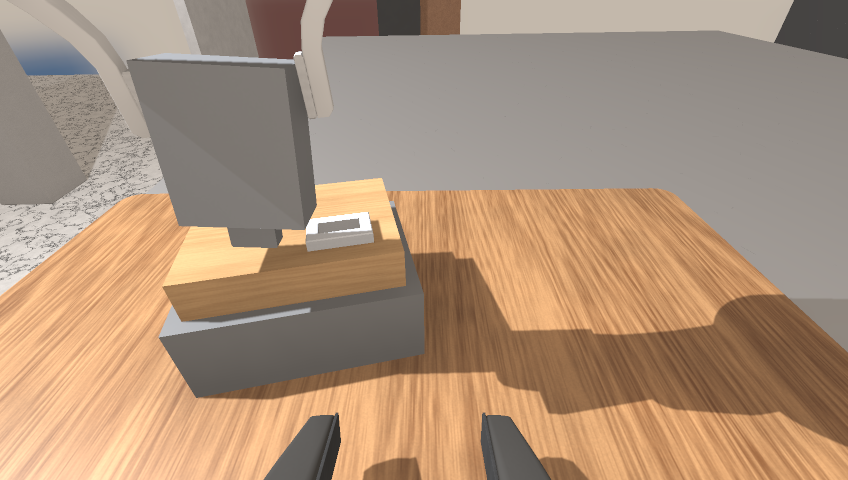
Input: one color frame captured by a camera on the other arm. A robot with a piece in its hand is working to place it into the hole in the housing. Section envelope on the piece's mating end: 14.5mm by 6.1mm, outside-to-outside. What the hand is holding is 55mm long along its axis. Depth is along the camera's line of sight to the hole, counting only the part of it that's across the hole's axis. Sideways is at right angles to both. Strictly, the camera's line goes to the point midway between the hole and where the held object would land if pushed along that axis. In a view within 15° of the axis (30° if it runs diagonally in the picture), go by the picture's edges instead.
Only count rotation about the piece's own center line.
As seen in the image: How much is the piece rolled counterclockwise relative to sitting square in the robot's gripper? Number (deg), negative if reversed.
-8
